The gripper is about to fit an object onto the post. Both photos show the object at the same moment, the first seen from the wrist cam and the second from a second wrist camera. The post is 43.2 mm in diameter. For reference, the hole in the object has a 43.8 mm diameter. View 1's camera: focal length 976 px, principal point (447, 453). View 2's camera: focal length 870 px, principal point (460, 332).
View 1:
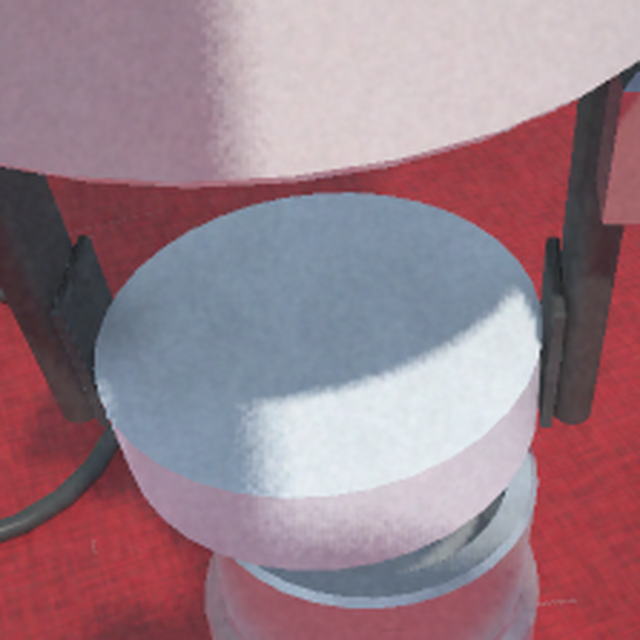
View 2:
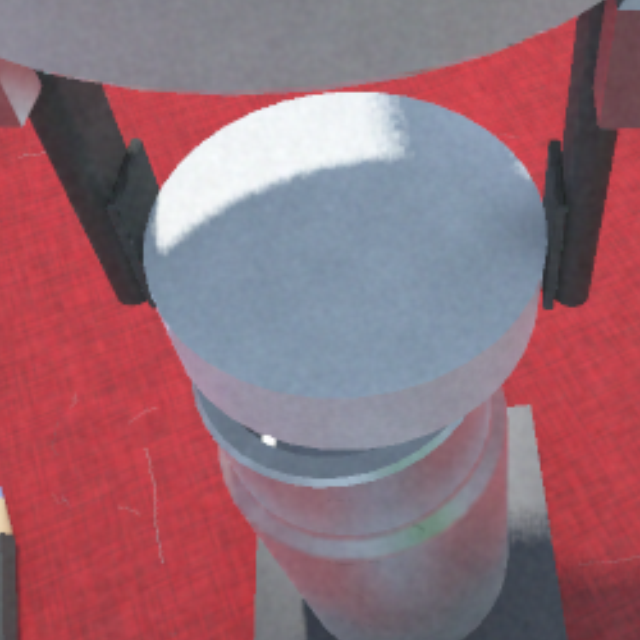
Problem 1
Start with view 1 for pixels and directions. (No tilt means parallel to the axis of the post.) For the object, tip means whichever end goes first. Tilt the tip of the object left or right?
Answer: Left

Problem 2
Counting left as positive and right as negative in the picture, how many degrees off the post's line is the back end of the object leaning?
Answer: 4°

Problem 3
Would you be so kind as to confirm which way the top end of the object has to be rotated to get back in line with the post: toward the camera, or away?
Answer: Away

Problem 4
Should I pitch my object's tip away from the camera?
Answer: No.

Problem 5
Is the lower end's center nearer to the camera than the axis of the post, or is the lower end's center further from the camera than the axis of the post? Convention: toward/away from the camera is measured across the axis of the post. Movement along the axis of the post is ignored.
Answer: nearer

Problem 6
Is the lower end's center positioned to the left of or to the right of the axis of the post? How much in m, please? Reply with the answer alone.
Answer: left, 0.0043 m

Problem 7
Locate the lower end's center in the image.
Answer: (333, 401)

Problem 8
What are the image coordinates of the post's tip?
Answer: (371, 463)

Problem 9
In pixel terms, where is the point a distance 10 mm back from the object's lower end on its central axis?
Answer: (322, 338)

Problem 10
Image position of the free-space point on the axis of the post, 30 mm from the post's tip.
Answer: (366, 274)

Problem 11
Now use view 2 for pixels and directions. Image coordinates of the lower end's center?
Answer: (355, 287)

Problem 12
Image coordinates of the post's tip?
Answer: (338, 344)

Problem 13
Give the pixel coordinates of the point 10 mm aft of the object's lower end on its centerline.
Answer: (349, 237)

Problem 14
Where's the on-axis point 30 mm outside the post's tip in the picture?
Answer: (296, 208)

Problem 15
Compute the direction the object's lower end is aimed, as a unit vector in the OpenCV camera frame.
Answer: [-0.02, 0.57, 0.82]

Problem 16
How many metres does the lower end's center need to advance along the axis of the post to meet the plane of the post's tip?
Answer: 0.0123 m

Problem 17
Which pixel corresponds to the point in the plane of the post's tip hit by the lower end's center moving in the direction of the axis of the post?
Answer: (368, 336)

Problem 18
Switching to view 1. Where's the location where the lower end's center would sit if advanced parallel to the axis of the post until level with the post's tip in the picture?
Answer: (337, 470)
